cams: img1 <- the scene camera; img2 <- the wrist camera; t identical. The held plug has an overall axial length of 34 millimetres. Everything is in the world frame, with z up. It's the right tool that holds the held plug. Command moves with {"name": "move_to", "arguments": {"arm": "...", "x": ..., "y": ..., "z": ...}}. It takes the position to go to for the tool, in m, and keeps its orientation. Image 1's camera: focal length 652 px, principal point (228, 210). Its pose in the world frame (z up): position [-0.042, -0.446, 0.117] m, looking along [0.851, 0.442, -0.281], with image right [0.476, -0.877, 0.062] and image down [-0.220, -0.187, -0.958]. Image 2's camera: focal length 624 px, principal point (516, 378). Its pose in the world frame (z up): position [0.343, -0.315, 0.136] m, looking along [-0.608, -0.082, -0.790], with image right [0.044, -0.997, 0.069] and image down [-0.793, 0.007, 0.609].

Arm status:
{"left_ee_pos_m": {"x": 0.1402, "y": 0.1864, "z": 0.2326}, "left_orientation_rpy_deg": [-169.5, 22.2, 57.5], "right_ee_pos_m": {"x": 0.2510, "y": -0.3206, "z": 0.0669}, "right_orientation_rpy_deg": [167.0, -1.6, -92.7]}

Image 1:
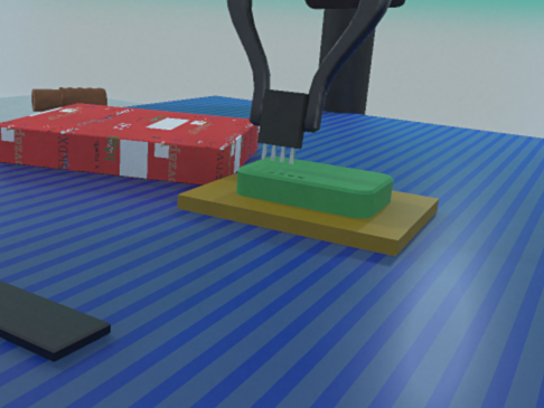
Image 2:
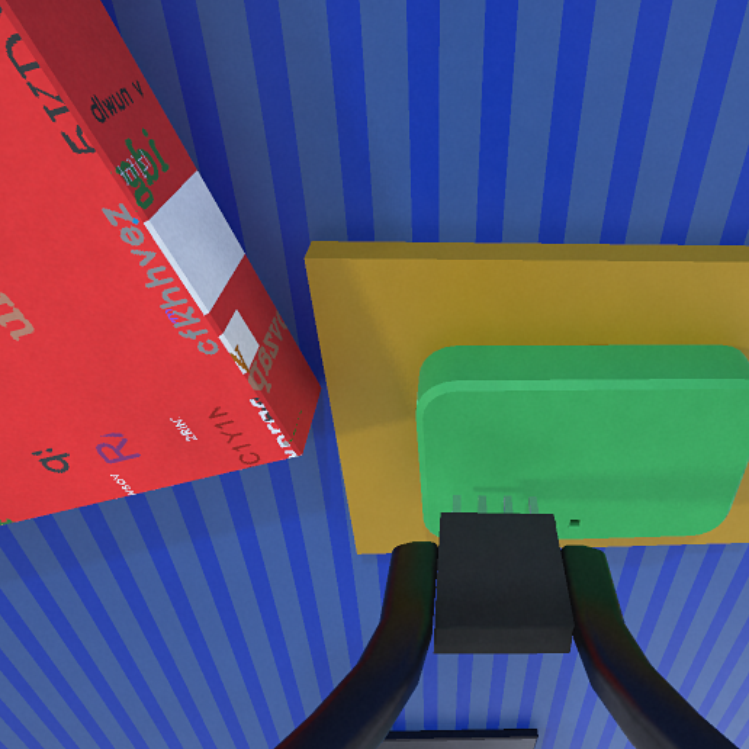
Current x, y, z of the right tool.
{"x": 0.2510, "y": -0.3206, "z": 0.0669}
